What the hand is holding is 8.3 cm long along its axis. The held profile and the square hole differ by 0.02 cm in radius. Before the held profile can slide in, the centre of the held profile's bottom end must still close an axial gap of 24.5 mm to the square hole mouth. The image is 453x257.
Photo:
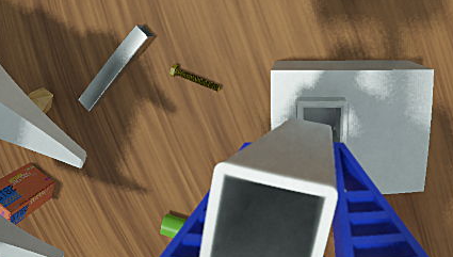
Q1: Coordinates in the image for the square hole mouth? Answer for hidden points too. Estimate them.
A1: [322, 126]

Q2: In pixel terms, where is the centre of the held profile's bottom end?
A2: [306, 142]

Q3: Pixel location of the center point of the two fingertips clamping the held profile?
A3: [294, 156]

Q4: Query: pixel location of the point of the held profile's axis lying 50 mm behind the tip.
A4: [291, 174]

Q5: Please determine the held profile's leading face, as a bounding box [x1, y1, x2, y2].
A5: [280, 117, 332, 167]

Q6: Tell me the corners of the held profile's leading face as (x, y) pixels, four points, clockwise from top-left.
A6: [289, 117], [332, 125], [323, 167], [280, 158]

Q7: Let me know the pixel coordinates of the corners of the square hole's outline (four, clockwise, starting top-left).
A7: [303, 108], [341, 108], [340, 143], [303, 144]

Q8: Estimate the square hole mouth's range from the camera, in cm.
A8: 15.1 cm

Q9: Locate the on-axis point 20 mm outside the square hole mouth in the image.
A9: [326, 142]

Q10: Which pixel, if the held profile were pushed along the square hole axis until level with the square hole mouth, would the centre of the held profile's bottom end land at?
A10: [304, 123]

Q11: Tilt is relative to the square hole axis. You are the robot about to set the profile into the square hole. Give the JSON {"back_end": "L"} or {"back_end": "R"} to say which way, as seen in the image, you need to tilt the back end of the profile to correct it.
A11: {"back_end": "R"}

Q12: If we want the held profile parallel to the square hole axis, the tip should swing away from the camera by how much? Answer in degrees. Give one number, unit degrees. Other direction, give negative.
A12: -12

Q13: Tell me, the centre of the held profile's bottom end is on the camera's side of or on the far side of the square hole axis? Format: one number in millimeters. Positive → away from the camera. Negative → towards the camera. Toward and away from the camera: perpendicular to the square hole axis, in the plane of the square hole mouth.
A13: -3

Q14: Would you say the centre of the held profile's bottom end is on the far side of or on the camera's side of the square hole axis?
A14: Camera's side

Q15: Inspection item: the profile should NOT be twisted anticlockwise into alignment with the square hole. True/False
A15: False

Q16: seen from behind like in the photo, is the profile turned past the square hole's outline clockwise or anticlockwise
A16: clockwise

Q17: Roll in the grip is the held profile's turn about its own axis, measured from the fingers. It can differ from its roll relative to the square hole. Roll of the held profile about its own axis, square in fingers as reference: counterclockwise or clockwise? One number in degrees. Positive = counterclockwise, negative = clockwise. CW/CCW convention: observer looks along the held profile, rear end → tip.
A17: -11

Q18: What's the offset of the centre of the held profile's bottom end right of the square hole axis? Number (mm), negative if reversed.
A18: -7

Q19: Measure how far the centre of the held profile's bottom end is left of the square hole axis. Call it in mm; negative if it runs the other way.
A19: 7
